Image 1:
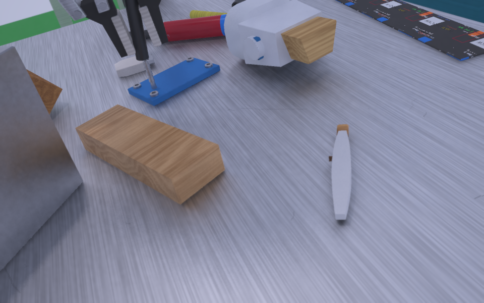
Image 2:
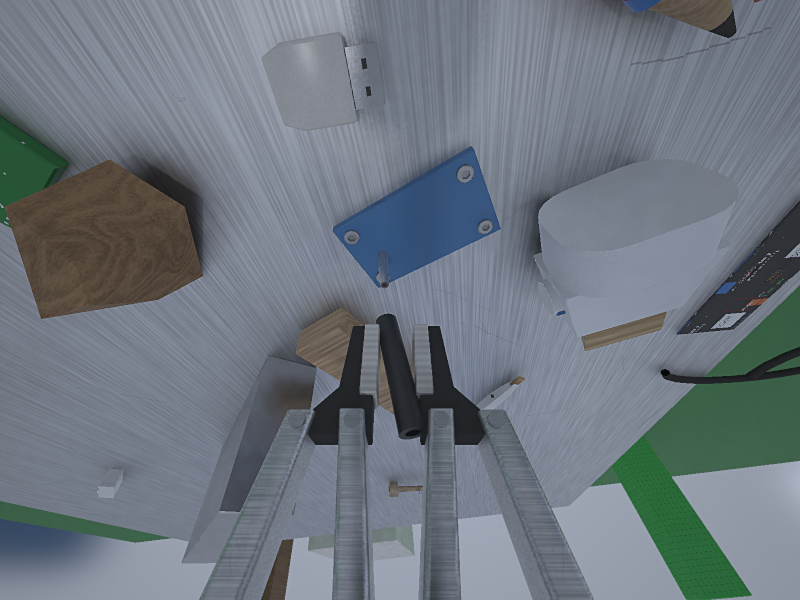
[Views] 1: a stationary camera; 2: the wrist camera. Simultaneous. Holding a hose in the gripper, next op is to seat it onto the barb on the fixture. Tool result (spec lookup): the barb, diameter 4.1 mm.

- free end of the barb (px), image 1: [145, 60]
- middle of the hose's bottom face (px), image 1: [142, 58]
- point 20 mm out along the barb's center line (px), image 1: [135, 32]
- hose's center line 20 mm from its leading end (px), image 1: [136, 27]
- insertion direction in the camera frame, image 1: [0.19, 0.81, 0.56]
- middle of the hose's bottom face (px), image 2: [386, 320]
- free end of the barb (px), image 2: [384, 285]
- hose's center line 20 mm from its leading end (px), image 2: [396, 363]
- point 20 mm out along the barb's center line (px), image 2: [387, 324]
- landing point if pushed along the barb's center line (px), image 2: [385, 309]
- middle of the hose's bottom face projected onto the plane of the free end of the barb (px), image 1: [145, 67]
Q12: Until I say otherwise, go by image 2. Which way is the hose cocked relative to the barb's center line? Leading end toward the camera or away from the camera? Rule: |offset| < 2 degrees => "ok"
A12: ok
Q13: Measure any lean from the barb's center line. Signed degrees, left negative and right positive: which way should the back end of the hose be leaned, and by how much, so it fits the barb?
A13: -7°
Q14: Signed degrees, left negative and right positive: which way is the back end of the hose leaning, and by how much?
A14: +7°
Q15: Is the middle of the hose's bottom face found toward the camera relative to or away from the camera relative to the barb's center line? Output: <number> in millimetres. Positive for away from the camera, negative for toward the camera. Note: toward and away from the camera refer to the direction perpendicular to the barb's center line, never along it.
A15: 12.6
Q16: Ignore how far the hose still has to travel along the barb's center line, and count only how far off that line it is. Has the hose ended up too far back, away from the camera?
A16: Yes
